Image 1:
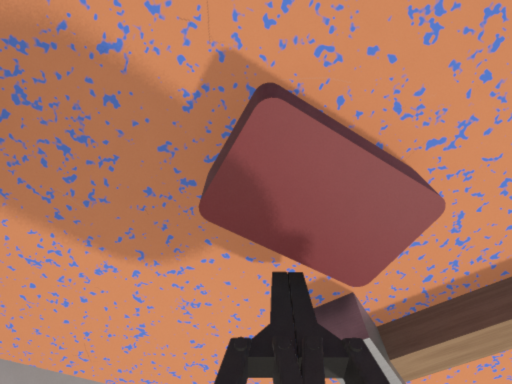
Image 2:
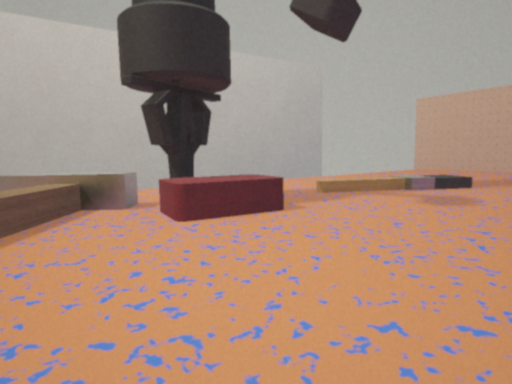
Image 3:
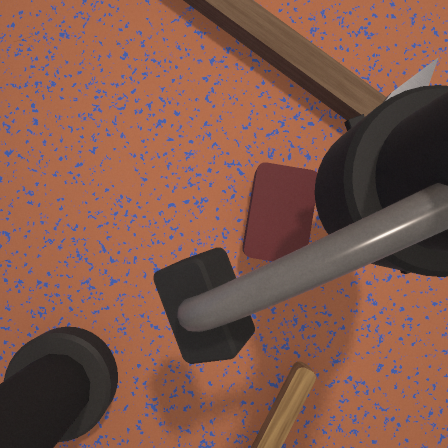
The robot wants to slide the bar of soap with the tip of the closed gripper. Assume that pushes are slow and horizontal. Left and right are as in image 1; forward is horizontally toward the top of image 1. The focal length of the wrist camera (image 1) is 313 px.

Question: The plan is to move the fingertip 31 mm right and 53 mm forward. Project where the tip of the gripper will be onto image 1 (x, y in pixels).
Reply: (373, 182)

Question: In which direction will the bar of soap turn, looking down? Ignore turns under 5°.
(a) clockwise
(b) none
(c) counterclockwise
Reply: c

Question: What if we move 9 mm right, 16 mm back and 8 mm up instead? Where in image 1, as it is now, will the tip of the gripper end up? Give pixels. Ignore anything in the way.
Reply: (306, 318)

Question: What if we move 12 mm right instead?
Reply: (312, 281)

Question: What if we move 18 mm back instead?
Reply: (285, 307)

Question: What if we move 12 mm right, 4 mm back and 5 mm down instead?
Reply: (309, 278)

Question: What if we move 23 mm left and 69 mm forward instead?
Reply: (231, 141)
